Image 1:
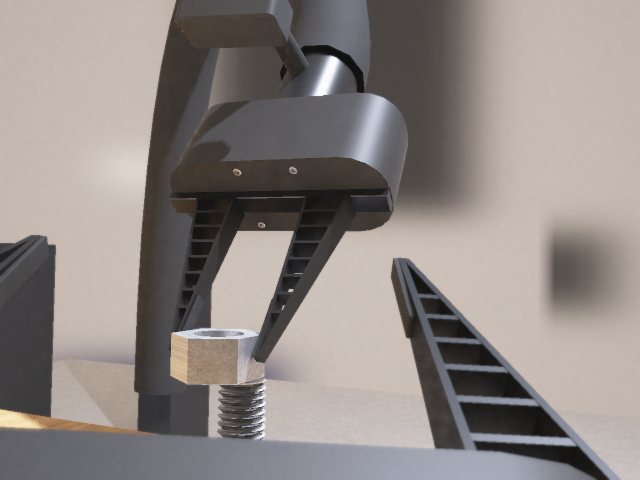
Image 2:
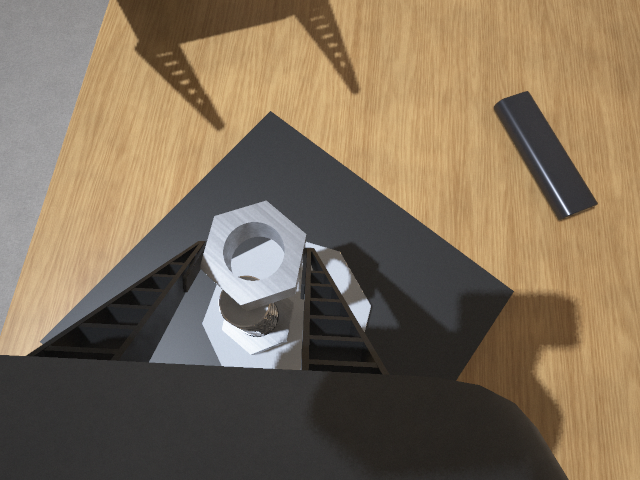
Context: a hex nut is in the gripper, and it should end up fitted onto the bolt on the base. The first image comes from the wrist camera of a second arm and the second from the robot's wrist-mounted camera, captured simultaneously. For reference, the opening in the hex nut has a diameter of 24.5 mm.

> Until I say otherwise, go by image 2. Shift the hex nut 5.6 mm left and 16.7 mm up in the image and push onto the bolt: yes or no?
No. That move goes the wrong way. Move the hex nut 5.6 mm left and 16.7 mm down in the image. Then guide it straight on.
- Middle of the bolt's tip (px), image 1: [242, 377]
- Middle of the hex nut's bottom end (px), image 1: [217, 376]
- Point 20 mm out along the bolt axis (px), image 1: [243, 337]
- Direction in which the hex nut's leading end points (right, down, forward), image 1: [-0.02, 1.00, -0.03]
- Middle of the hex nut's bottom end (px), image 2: [258, 262]
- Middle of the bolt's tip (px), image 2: [244, 300]
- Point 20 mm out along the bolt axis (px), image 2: [238, 293]
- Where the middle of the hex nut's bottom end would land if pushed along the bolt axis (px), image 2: [259, 264]
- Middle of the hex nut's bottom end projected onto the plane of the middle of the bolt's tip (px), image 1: [217, 382]
